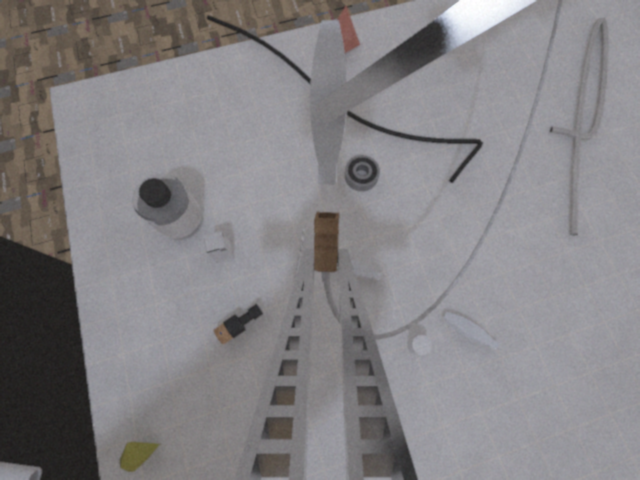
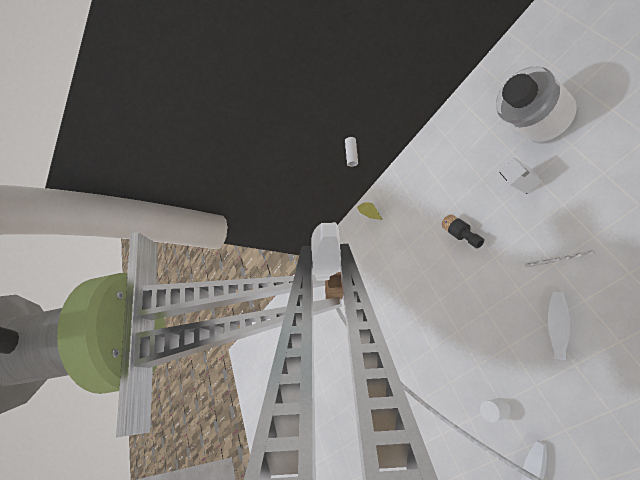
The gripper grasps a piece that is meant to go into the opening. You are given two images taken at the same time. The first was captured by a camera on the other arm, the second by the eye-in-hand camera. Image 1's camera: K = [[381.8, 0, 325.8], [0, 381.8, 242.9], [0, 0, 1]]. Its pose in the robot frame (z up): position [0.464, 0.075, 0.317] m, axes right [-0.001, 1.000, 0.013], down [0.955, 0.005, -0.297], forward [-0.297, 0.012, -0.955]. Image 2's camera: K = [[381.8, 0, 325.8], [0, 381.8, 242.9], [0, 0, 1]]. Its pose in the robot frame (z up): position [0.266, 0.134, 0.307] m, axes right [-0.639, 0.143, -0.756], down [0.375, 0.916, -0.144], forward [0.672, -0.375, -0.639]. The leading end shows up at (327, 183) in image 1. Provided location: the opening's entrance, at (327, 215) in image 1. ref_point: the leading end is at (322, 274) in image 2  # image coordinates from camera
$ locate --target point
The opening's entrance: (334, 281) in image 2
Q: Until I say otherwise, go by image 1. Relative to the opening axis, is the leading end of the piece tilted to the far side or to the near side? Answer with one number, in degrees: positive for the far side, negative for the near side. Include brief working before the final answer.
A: If it were straight, the piece would be seen about 77° from end-on
It's seen about 79° from end-on
Its back end leans 79 - 77 = 2° to the far side, so its leading end points to the near side
So: -2
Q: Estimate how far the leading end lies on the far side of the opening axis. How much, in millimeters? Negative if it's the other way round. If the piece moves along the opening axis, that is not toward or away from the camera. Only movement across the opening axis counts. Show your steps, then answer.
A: Image 1: leading end at (327, 183), opening at (327, 215)
Image 2: leading end at (322, 274), opening at (334, 281)
Let g be the gap along the axis, d the offset away from image 1's camera, and s the offset to the right in image 1
s ≈ 0.0 mm
In image 1 it looks 12.3 mm out along the axis: 0.95 g + 0.31 d = 12.3
In image 2 it looks -6.6 mm across the axis (right is positive): 0.97 d + 0.25 s = -6.6
Solving: g = 15.2 mm, d = -6.8 mm
So: -6.8
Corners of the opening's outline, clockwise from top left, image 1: (319, 212), (336, 213), (335, 218), (317, 218)
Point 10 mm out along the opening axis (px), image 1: (327, 191)
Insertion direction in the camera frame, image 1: [-0.02, 0.93, 0.38]
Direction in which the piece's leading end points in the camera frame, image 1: [-0.02, 0.94, 0.34]
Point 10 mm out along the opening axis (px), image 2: (335, 275)
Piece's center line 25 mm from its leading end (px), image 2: (325, 256)
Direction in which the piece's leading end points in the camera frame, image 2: [-0.06, 0.38, 0.92]
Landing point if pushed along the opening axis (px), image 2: (322, 282)
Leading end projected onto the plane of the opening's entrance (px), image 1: (326, 220)
